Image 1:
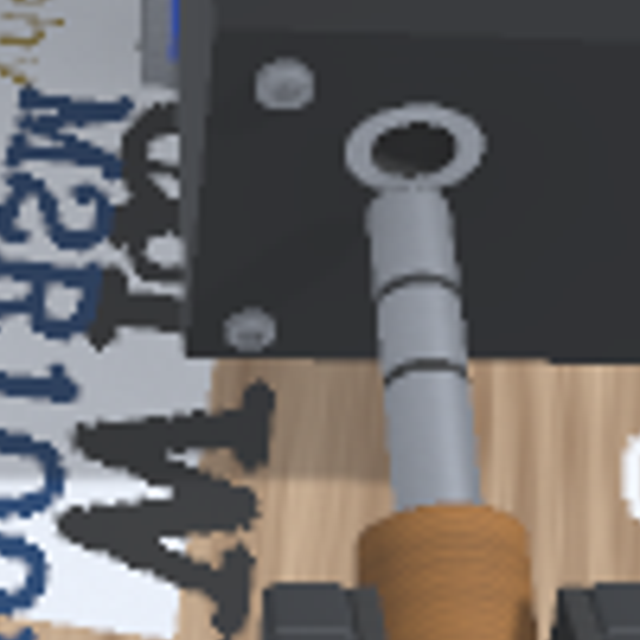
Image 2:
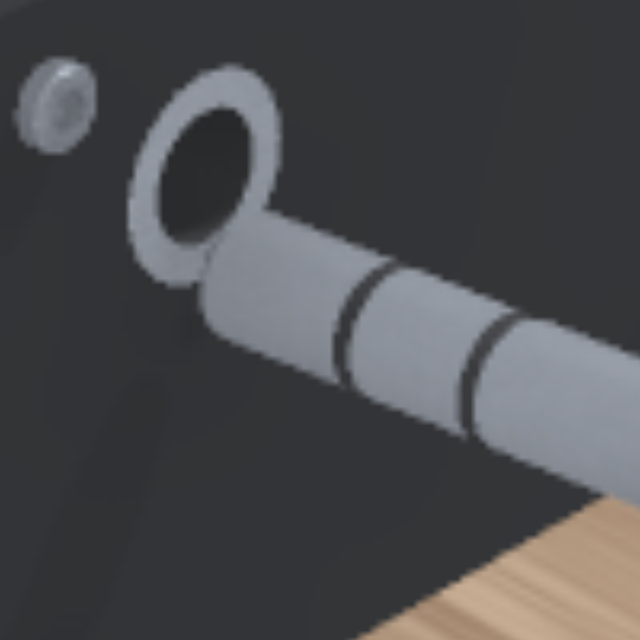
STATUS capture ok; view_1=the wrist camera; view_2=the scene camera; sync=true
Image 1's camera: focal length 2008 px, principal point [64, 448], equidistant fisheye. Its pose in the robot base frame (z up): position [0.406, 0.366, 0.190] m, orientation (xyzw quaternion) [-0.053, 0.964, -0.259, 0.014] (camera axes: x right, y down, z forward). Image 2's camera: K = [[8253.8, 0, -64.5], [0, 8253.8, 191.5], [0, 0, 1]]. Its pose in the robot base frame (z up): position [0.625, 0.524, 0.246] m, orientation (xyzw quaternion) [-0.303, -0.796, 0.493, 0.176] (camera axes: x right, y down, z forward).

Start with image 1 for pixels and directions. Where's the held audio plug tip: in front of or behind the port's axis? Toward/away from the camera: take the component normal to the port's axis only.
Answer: behind
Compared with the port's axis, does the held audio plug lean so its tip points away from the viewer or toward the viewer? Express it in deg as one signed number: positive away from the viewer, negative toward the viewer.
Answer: 0
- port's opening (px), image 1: [414, 150]
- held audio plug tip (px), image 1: [407, 202]
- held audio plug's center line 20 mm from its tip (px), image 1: [430, 422]
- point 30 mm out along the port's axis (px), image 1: [450, 493]
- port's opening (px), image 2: [204, 176]
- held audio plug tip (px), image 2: [231, 268]
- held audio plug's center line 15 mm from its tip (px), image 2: [476, 367]
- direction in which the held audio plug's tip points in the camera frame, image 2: [-0.73, -0.30, 0.62]
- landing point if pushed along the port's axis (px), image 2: [203, 257]
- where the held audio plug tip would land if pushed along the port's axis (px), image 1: [405, 184]
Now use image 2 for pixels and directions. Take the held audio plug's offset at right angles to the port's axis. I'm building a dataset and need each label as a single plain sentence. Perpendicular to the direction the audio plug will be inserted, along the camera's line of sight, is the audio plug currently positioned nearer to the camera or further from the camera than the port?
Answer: It is positioned further from the camera.
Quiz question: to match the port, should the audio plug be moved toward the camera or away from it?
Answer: Toward it
